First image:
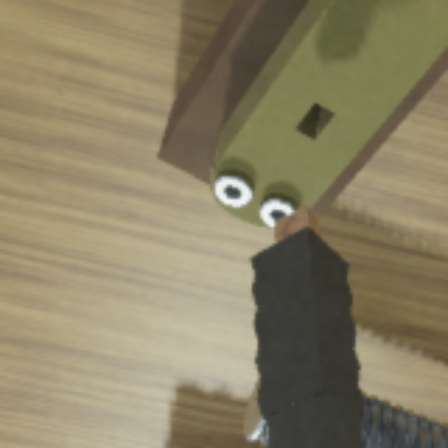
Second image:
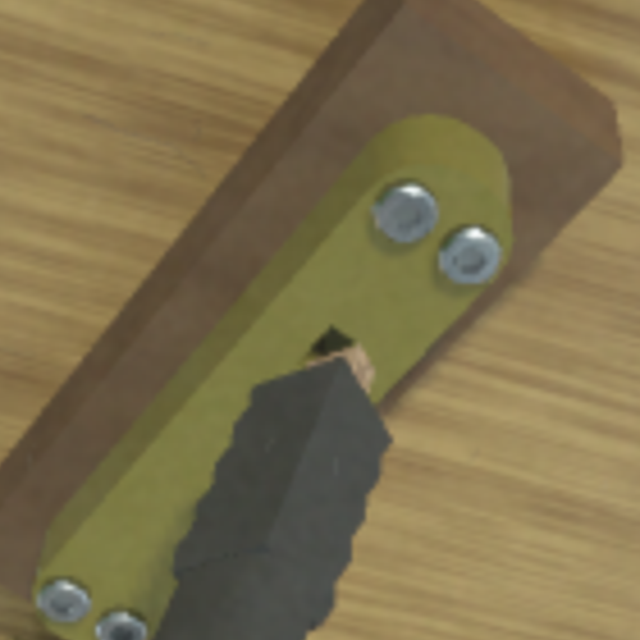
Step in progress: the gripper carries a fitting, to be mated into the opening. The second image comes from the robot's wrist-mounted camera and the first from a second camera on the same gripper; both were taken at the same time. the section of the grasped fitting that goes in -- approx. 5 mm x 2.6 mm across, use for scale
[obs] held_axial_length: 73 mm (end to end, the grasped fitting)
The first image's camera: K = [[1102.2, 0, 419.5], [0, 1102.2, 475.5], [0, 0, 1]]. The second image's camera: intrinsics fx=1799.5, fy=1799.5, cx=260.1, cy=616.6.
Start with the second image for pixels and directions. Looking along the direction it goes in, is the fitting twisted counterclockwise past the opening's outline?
No.

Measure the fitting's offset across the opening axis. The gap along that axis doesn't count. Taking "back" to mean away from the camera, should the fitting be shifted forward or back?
back

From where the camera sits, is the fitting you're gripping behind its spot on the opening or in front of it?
In front

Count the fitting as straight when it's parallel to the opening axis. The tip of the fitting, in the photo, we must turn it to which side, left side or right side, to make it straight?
left

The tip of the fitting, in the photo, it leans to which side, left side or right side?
right

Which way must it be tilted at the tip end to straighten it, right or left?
left

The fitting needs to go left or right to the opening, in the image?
Left
